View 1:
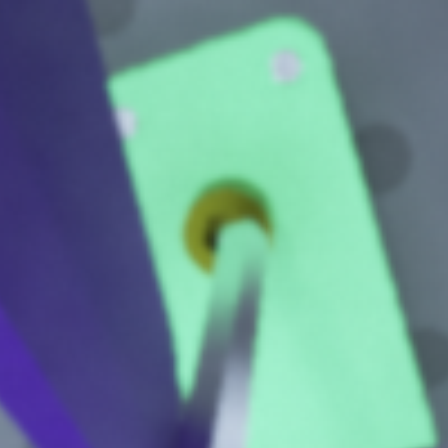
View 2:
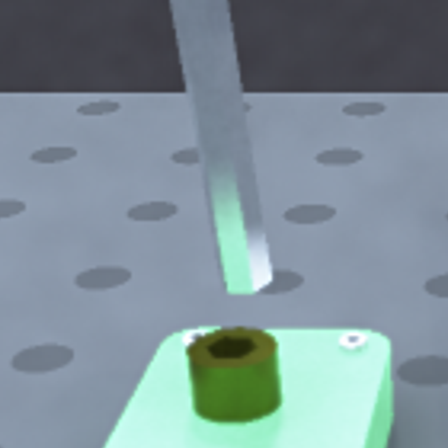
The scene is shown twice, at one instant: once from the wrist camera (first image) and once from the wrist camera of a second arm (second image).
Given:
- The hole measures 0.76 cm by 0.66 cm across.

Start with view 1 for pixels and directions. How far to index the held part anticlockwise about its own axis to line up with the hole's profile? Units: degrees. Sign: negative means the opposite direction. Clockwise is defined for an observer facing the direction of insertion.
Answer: 2

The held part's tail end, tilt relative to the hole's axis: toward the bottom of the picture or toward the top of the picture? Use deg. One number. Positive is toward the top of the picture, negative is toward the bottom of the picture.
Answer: -6

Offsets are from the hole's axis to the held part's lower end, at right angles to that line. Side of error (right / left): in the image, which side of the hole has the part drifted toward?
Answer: Right

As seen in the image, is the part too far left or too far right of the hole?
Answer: Too far right

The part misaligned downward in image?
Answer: No
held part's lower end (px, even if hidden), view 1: [243, 245]
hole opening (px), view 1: [227, 235]
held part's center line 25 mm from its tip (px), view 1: [231, 321]
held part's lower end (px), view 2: [246, 283]
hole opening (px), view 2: [231, 347]
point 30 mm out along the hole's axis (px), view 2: [210, 141]
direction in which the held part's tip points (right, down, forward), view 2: [0.10, 0.82, 0.57]
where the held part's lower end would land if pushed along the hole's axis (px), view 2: [253, 347]
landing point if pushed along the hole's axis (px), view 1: [247, 228]

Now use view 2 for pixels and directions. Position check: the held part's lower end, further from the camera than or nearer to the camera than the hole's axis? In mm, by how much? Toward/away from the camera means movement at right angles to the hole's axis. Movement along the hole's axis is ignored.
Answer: 0.6 mm nearer

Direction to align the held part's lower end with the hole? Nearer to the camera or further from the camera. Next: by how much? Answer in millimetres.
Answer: 0.6 mm further
